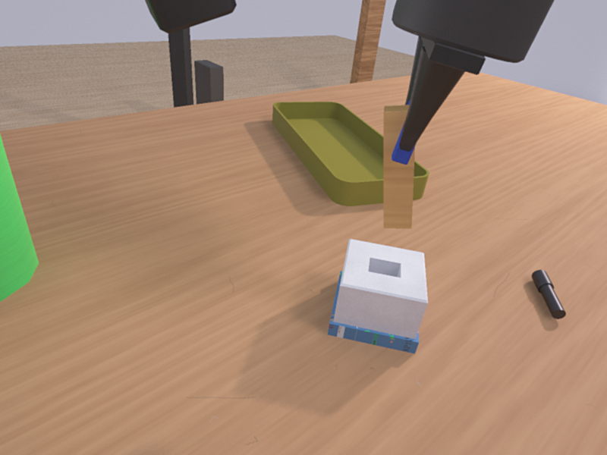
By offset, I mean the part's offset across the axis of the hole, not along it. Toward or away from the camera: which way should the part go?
Away from the camera
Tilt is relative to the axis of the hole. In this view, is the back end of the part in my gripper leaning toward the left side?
Yes
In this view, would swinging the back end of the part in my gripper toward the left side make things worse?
Yes
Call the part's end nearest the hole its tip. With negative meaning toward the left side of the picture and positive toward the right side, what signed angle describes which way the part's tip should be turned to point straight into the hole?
-11°
